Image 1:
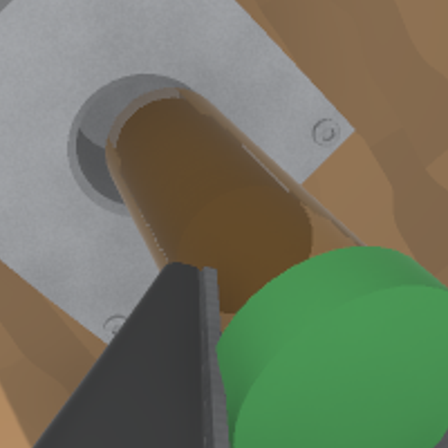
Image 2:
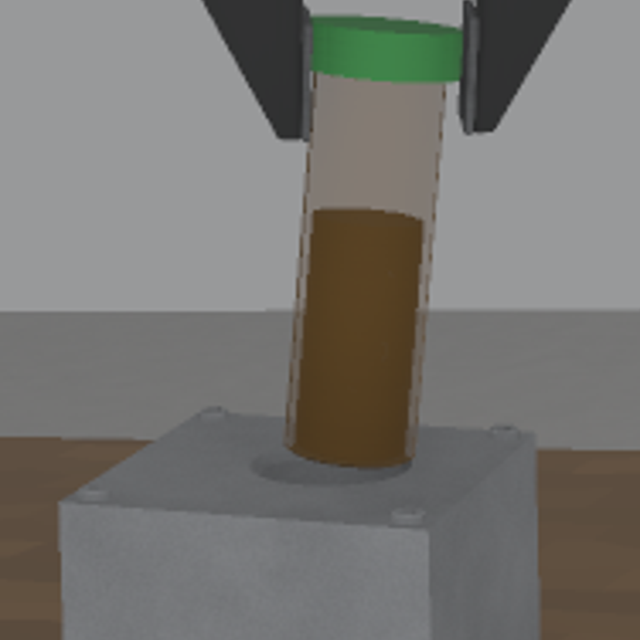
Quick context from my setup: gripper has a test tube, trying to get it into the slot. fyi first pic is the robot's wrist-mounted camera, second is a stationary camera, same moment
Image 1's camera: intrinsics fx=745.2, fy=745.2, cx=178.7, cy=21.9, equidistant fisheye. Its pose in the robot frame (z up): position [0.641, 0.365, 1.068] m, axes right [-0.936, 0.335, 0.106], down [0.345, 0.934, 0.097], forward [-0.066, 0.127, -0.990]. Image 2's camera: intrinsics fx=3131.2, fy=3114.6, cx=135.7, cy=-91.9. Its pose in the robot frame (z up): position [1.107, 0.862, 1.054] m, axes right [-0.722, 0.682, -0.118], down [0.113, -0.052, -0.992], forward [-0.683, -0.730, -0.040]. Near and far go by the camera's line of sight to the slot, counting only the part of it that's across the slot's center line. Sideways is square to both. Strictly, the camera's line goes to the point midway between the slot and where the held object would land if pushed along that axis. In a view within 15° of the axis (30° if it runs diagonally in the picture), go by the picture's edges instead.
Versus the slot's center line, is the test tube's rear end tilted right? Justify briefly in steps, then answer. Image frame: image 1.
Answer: Tip at (166, 146)
50 mm back along its center line: (246, 252)
If it were straight, that would be at (215, 246)
The difference has a component of 27.1 px right
At about 6.31 px/mm, that's 27.1 / 6.31 = 4.3 mm
Its rear end leans asin(4.3 / 50) = 5° that way, so its tip points left
Final answer: yes

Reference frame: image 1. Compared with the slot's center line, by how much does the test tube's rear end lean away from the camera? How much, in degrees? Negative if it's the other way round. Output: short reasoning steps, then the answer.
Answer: If it were straight, the test tube would be seen about 21° from end-on
It's seen about 25° from end-on
Its rear end leans 25 - 21 = 4° away from the camera, so its tip points toward the camera
Final answer: 4
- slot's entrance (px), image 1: (144, 148)
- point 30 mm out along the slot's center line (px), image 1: (164, 200)
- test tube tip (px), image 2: (349, 453)
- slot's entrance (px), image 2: (330, 464)
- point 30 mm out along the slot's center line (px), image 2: (326, 322)
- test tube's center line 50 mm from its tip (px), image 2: (368, 217)
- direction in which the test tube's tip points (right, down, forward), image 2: [-0.08, 1.00, 0.06]
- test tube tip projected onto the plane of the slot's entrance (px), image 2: (349, 460)
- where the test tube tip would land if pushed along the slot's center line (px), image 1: (165, 144)

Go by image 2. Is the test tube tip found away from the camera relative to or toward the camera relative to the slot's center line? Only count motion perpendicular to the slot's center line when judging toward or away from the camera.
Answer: away
